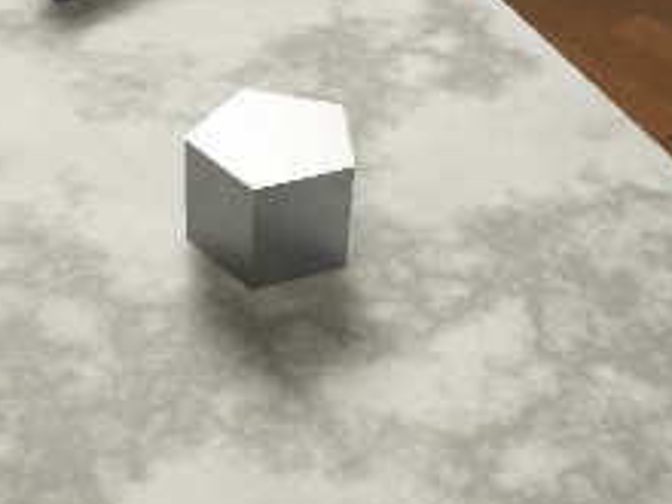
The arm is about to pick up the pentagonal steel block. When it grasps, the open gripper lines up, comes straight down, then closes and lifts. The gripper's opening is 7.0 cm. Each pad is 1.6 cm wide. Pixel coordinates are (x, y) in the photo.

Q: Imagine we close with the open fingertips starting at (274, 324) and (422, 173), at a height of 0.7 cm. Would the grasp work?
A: No
